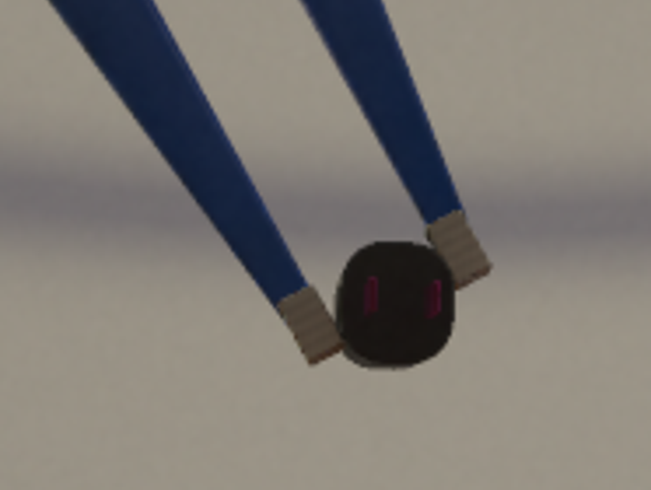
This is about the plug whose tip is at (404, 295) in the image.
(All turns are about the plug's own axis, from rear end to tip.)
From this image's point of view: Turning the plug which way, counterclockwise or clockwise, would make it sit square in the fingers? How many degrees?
30° counterclockwise
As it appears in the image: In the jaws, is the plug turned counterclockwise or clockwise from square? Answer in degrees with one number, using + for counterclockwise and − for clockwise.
-30
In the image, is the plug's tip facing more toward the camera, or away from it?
Toward
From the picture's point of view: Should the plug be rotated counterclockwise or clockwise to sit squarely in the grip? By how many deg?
30° counterclockwise
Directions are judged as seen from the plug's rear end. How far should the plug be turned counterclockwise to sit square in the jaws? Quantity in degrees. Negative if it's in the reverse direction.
-30
